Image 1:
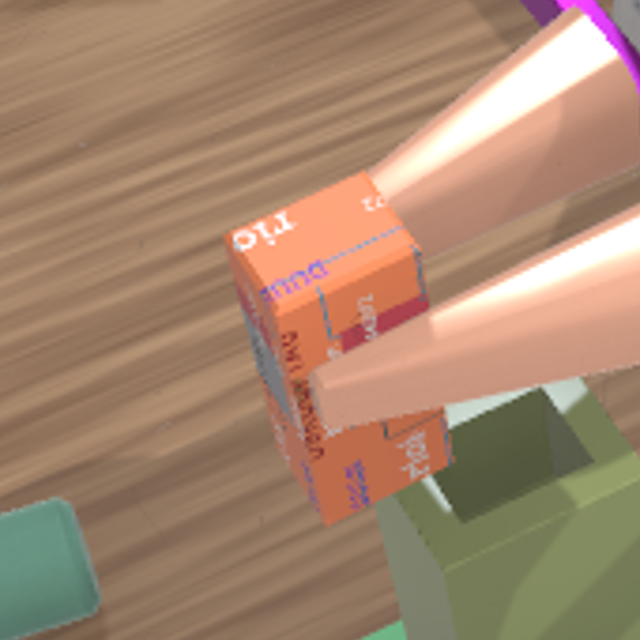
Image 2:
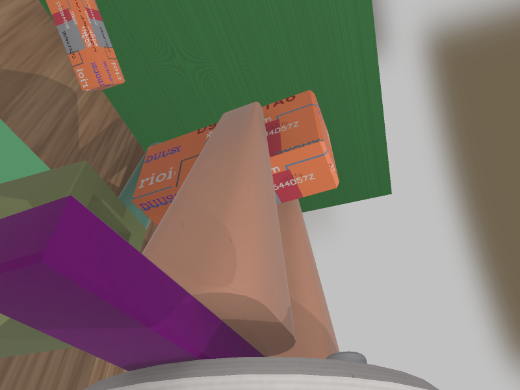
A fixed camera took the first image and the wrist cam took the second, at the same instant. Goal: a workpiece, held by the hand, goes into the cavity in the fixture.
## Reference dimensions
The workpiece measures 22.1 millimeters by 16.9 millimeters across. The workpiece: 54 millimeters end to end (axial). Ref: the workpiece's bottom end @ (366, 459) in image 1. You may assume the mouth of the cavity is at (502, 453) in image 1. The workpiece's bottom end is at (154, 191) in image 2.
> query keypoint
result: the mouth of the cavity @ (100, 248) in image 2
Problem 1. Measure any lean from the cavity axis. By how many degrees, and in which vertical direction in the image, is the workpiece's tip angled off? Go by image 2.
3° down
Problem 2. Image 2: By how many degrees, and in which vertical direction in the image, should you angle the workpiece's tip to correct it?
3° up
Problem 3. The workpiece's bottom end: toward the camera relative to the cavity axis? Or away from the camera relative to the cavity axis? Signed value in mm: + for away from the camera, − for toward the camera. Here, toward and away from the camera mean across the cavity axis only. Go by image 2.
17.6
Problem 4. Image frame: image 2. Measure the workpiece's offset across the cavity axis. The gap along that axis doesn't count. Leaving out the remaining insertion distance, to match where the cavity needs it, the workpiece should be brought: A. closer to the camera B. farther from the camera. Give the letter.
A
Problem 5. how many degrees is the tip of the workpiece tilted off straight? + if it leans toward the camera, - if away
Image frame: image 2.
-3°
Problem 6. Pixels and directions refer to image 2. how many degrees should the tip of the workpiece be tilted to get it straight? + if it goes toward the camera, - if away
+3°
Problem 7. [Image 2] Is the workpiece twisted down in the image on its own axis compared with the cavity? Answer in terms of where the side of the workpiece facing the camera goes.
yes
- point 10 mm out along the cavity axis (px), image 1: (496, 414)
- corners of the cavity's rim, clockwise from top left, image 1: (411, 445), (541, 385), (595, 461), (462, 524)
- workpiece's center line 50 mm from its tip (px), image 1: (324, 258)
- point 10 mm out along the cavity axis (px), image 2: (133, 241)
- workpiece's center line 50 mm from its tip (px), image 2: (310, 141)
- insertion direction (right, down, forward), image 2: [-0.95, 0.22, 0.22]
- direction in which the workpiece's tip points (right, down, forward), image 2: [-0.92, 0.27, 0.27]
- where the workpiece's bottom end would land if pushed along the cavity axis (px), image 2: (128, 197)
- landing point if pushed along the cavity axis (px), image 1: (375, 496)
